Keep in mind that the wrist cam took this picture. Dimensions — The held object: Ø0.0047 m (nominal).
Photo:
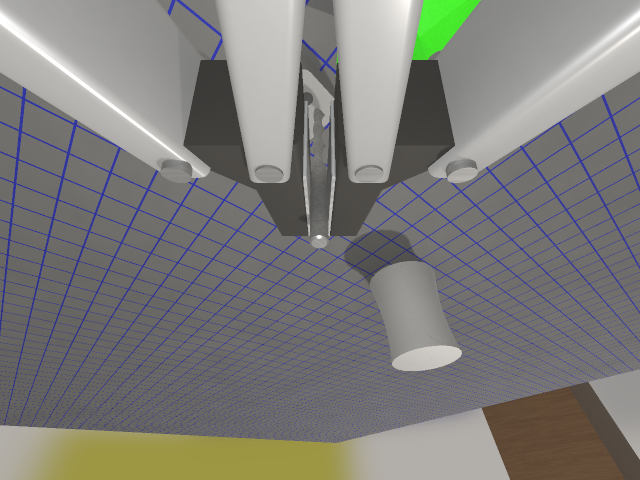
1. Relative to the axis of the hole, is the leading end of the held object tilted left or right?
right
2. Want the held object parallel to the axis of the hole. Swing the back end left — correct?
no
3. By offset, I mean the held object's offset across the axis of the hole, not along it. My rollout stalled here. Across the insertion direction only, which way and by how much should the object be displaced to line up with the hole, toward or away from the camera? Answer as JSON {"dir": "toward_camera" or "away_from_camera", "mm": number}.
{"dir": "toward_camera", "mm": 4.8}
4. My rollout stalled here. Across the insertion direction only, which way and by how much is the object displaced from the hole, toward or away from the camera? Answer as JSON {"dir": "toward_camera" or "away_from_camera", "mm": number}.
{"dir": "away_from_camera", "mm": 4.8}
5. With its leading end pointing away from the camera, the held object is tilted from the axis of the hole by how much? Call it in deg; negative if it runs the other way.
-1.1
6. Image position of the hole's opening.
(306, 98)
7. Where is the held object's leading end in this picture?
(319, 112)
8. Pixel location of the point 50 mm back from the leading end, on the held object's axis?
(319, 189)
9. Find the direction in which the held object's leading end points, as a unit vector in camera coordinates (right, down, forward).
[0.00, -0.75, 0.67]
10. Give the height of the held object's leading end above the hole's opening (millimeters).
2.6 mm
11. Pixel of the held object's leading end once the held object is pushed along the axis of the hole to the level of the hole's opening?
(318, 109)
